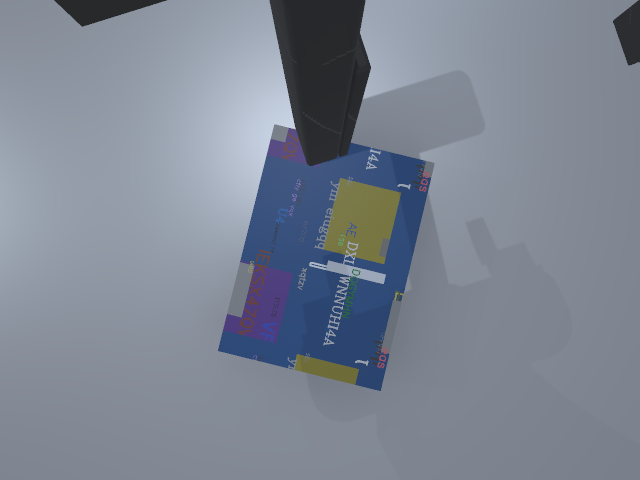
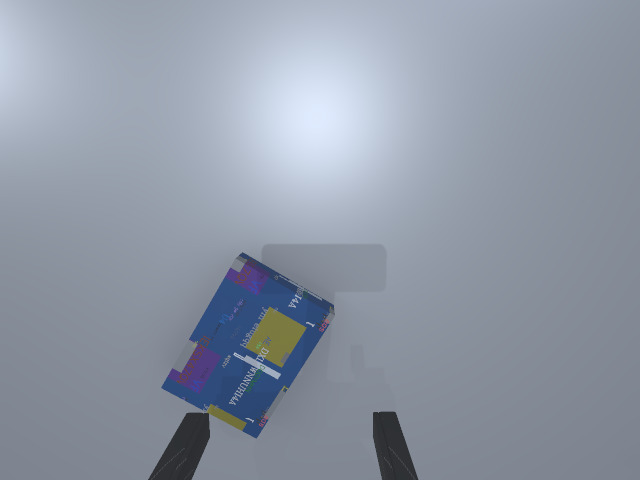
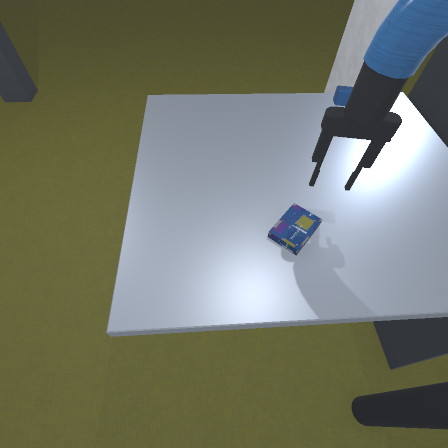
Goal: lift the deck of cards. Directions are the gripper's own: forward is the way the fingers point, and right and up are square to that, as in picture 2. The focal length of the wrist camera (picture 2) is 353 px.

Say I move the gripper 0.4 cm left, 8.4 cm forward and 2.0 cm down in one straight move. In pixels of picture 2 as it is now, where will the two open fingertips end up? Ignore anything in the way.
[249, 358] and [343, 357]

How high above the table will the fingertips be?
3.2 cm

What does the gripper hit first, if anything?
Nothing

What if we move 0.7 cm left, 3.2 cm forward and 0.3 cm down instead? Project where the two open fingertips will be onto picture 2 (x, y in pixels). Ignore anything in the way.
[217, 380] and [345, 380]

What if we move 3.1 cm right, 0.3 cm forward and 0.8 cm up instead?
[301, 397] and [462, 396]
